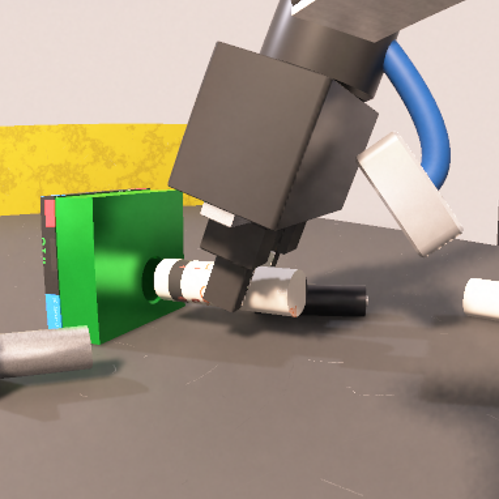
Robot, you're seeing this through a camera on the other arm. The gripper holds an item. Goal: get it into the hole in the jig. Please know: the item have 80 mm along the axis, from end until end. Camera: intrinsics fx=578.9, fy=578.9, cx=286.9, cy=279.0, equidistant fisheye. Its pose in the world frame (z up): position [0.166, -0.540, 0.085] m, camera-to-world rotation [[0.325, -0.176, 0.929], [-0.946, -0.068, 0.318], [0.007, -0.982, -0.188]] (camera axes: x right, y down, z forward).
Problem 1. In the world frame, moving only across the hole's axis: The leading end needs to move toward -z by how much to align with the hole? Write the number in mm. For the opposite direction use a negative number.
1.0
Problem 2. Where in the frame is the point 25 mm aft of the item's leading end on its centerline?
(203, 283)
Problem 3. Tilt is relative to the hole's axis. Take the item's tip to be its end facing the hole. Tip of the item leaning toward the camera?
No
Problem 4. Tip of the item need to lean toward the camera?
Yes
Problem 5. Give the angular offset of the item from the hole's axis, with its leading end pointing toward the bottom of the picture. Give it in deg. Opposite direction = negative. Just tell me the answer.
-1.4
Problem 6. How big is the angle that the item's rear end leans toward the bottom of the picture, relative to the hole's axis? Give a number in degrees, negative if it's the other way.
1.4
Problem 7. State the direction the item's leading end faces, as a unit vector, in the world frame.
[0.13, 0.99, 0.00]
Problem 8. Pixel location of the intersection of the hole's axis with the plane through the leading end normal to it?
(167, 280)
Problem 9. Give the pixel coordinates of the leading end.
(167, 279)
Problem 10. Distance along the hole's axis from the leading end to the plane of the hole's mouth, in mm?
8.3 mm
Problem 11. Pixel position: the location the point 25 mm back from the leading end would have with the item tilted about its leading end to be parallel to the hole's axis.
(207, 282)
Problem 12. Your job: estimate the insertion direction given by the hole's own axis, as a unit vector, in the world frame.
[0.00, 1.00, 0.00]
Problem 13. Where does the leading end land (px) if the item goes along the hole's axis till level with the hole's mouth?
(154, 278)
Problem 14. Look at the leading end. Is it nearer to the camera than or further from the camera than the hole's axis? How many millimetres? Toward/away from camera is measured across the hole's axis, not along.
0.4 mm nearer
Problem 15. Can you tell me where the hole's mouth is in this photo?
(154, 279)
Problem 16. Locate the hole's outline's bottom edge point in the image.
(153, 301)
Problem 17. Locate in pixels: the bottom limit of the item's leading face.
(165, 299)
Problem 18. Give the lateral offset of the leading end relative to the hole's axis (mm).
1.0
